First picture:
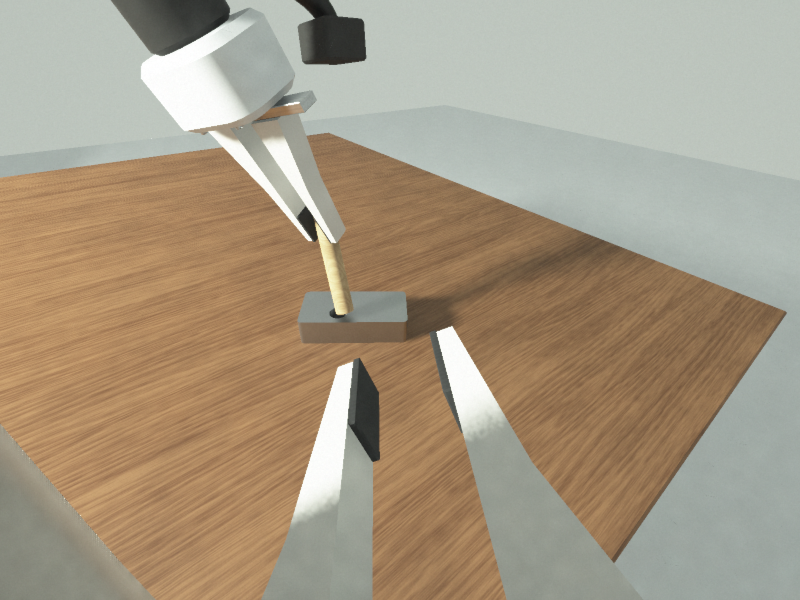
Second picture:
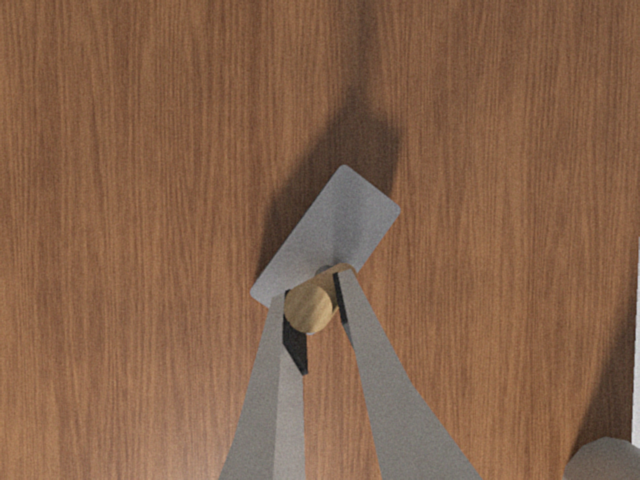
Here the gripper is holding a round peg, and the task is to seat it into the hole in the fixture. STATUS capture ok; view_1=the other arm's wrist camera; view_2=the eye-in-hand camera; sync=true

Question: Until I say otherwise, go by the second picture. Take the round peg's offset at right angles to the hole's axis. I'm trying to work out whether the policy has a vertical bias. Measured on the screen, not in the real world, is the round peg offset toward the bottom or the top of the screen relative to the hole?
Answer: Top

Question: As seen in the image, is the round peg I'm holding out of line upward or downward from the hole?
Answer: upward

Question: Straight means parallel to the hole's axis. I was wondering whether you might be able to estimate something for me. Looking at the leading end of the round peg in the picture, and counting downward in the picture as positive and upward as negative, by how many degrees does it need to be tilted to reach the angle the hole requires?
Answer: -2°

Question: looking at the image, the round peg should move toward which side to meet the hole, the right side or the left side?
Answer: the left side

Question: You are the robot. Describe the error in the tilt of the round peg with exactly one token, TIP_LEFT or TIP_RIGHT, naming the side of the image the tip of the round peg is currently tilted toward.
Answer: TIP_RIGHT

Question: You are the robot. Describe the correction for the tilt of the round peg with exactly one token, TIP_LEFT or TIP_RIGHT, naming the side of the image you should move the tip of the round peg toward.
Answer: TIP_LEFT

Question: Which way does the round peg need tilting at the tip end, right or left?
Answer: Left
